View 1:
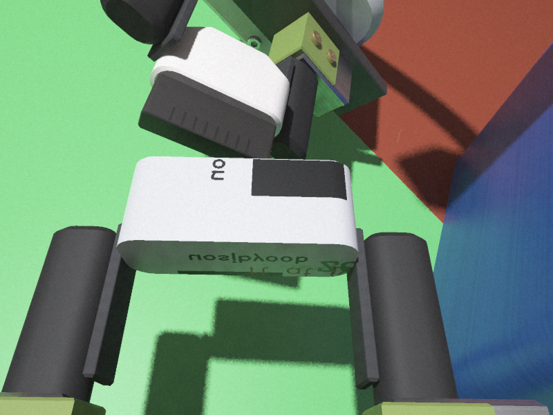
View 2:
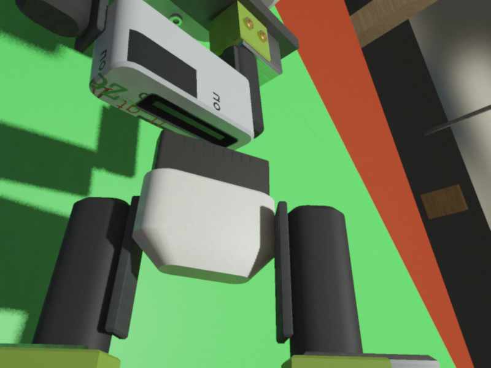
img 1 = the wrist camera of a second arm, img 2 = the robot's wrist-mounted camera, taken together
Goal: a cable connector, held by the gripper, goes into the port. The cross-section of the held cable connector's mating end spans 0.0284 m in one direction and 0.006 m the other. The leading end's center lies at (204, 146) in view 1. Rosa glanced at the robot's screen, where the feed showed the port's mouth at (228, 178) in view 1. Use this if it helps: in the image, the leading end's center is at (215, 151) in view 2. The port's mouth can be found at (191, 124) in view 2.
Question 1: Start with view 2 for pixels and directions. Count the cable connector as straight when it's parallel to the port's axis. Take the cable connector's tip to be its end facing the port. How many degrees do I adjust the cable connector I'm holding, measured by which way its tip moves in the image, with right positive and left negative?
-6°
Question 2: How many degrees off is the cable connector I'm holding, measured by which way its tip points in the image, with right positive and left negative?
6°
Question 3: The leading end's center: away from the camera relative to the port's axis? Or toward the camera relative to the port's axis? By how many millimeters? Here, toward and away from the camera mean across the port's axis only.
Away, 2.1 mm
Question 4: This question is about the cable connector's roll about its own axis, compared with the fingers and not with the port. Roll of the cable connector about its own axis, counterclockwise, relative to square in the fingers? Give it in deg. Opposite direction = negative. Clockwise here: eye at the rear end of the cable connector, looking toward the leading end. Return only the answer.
-23
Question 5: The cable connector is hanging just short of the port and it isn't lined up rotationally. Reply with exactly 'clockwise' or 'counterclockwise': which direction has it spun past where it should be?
counterclockwise
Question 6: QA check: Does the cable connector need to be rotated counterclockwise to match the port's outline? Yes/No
No
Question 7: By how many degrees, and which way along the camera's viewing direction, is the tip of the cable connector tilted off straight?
7° away from the camera
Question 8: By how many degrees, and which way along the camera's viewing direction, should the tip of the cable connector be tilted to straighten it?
7° toward the camera
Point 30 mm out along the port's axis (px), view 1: (237, 80)
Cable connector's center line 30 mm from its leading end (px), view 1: (234, 54)
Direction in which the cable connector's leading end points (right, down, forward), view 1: [-0.16, 0.84, -0.51]
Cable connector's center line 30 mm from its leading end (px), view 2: (205, 268)
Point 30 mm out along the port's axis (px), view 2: (193, 241)
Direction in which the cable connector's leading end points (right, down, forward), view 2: [0.02, -0.85, 0.52]
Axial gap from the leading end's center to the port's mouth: 6.6 mm
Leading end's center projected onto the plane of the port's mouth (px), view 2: (214, 129)
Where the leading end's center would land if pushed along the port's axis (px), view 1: (201, 171)
